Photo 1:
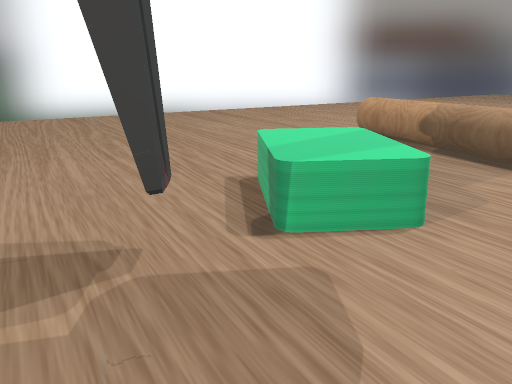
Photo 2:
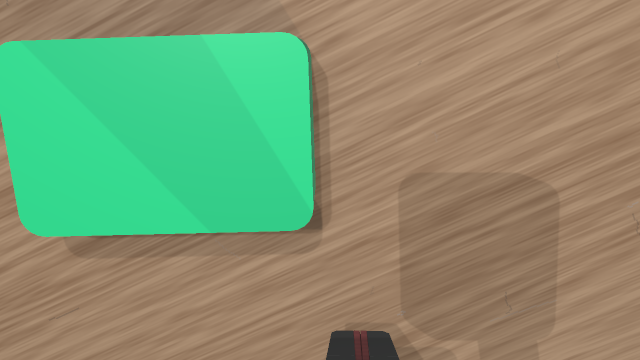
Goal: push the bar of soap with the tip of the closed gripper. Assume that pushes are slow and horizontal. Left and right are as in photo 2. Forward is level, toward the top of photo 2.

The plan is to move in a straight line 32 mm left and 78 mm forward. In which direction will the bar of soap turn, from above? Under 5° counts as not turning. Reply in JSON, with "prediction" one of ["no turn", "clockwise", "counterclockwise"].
{"prediction": "counterclockwise"}

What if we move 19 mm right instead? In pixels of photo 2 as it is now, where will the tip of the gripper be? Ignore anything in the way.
(425, 336)

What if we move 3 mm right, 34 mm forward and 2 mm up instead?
(374, 231)
